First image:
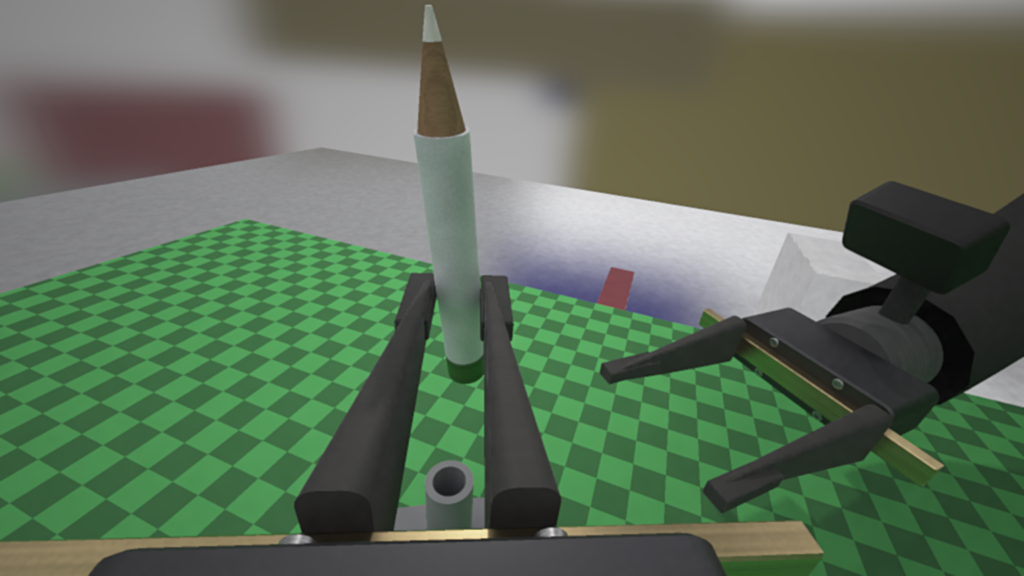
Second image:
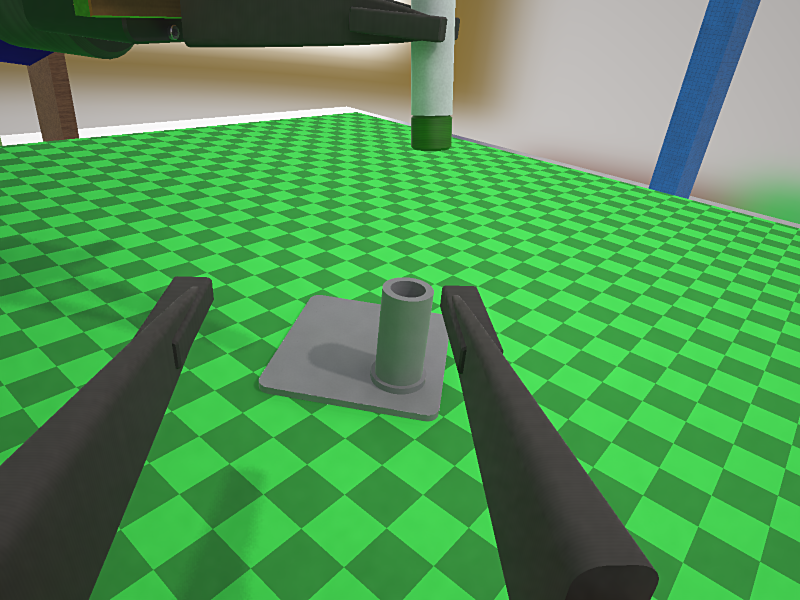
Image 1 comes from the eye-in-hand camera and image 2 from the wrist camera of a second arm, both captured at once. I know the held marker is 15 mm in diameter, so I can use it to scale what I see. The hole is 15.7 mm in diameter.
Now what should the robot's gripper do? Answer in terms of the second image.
Tilt the held marker's rear end 6° right and 6° towards the camera, pivoting on its bottom. Shift the held marker 2.4 mm left and 7.5 mm away from the camera. Then guide it straight in.
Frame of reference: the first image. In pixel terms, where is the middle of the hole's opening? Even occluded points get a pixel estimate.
(449, 481)
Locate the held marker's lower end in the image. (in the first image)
(467, 371)
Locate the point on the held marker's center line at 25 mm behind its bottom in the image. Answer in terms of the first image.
(462, 324)
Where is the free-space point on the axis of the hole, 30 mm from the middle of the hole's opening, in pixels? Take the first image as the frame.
(449, 436)
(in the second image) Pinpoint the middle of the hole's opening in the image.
(408, 288)
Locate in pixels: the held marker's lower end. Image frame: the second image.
(431, 149)
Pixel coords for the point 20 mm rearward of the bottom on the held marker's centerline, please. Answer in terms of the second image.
(431, 91)
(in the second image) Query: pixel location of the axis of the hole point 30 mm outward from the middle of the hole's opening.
(415, 224)
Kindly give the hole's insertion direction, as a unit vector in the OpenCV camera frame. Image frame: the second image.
[-0.10, 0.87, 0.48]
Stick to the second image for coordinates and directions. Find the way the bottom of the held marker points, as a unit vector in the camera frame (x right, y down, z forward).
[0.01, 0.93, 0.37]
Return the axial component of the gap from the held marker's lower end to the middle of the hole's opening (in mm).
62.9
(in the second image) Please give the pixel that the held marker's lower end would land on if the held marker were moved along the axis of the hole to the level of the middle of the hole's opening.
(412, 297)
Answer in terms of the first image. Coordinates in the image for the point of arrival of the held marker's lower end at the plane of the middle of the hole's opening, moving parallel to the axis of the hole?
(464, 473)
